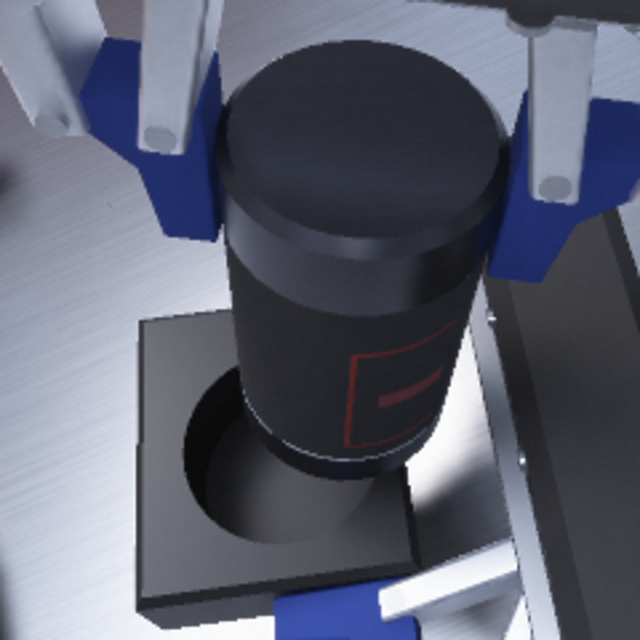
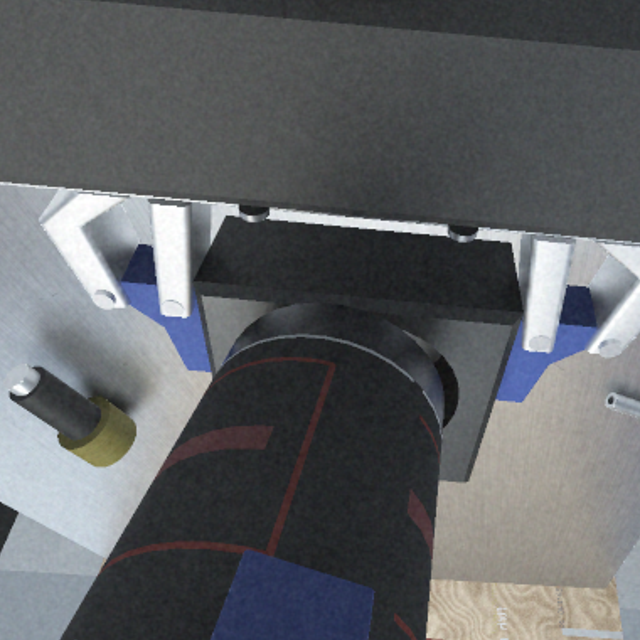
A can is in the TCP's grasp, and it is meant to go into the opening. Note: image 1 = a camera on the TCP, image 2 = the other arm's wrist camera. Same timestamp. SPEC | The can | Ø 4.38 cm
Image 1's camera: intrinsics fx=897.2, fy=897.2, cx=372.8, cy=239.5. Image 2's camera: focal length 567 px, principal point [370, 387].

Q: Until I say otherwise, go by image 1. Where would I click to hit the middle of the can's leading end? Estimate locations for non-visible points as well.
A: [344, 387]

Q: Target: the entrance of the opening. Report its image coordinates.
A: [282, 442]

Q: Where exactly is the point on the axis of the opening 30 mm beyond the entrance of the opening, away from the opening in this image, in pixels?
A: [264, 392]

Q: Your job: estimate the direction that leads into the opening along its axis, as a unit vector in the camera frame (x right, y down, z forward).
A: [0.03, 0.52, 0.85]

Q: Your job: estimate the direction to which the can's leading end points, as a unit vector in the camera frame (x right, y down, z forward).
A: [-0.06, 0.60, 0.80]

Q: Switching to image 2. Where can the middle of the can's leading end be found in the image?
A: [335, 392]

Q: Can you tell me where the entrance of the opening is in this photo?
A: [363, 395]

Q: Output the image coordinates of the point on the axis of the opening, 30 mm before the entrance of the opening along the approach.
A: [351, 503]

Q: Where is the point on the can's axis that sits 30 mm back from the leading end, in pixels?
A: [298, 510]

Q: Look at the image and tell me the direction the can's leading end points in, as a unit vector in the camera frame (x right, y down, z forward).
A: [0.15, -0.63, 0.76]

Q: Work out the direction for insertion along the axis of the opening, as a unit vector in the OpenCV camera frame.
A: [0.08, -0.72, 0.69]

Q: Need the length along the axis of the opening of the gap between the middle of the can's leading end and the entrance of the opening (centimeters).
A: 1.43 cm

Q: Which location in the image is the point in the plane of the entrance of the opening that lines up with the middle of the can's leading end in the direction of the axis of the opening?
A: [343, 344]

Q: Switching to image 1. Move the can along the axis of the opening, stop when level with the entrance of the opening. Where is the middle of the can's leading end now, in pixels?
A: [347, 411]

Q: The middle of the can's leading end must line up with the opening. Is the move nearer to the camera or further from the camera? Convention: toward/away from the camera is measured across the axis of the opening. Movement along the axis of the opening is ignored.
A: nearer

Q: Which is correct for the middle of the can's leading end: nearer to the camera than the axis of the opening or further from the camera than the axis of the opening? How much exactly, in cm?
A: further, 0.30 cm

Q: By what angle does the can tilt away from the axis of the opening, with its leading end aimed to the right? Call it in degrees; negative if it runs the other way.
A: -7

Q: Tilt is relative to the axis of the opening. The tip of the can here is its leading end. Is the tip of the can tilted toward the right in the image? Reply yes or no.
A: no

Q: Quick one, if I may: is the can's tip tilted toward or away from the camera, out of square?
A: Toward

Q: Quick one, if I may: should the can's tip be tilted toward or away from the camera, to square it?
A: Away

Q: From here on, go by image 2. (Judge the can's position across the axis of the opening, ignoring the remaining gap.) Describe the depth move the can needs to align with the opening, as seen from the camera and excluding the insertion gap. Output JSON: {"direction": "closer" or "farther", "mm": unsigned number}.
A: {"direction": "farther", "mm": 15.3}
